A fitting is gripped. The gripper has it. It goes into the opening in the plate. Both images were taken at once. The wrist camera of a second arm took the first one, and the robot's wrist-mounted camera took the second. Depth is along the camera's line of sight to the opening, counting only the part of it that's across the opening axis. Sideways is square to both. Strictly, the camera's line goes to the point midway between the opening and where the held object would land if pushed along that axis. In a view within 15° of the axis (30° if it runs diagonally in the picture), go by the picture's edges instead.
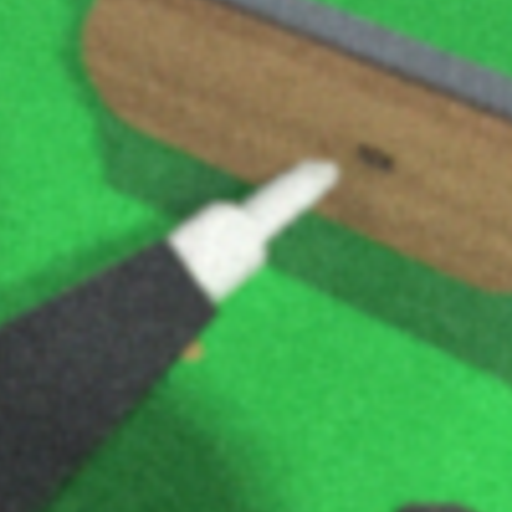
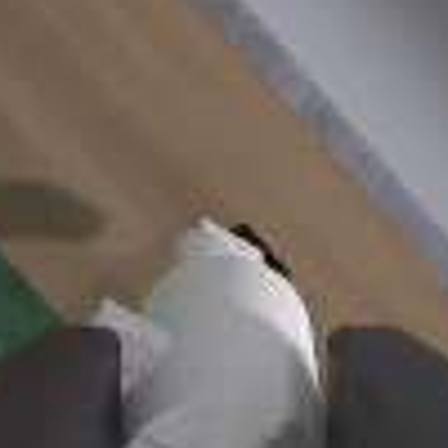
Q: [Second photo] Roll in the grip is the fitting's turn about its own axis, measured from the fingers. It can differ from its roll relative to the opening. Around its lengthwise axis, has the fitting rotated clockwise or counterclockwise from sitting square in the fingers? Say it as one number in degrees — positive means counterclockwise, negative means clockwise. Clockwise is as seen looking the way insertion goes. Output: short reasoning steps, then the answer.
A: Across its tip, its midline runs from (192, 229) to (254, 265)
Square in the fingers, that would run from (187, 247) to (259, 247)
So it's rolled about 31° clockwise
=> -31
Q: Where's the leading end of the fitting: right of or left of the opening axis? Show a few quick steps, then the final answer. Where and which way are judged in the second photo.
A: Tip at (223, 247), opening at (252, 261)
Gap along the axis ≈ 9.4 mm
Pushed straight in, it lands at (224, 219)
Its miss has a component of 27.4 px left
Scale that way ≈ 11.28 px/mm
Offset = 27.4 / 11.28 = 2.4 mm
=> Left
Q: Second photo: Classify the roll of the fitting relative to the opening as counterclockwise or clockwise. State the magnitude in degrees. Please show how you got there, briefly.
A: Across its tip, its midline runs from (192, 229) to (254, 265)
Matched to the opening, that would run from (200, 221) to (247, 274)
So it's rolled about 19° counterclockwise
=> Counterclockwise, 19°
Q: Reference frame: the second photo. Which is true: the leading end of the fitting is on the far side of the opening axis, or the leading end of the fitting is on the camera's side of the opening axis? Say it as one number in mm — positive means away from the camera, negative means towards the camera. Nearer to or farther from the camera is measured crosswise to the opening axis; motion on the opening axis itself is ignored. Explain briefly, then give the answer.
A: The second photo: tip at (223, 247), opening at (252, 261)
The first photo: tip at (321, 170), opening at (375, 158)
Let g be the gap along the axis, d the offset away from the second photo's camera, and s the offset to the right in the second photo
s ≈ -2.4 mm
In the second photo it looks -1.2 mm out along the axis: 0.27 g + 0.96 d + 0.03 s = -1.2
In the first photo it looks 8.2 mm out along the axis: 0.71 g + 0.04 d - 0.71 s = 8.2
Solving: g = 9.4 mm, d = -3.8 mm
=> -3.8
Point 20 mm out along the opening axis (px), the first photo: (305, 213)
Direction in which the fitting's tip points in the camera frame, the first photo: [0.63, -0.47, 0.62]
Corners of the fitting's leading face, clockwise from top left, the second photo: (201, 215), (263, 251), (246, 279), (184, 244)
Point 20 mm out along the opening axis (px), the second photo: (255, 331)
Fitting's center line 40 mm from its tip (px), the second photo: (223, 417)
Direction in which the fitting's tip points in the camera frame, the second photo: [0.00, -0.15, 0.99]
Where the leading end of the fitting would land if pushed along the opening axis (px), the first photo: (353, 145)
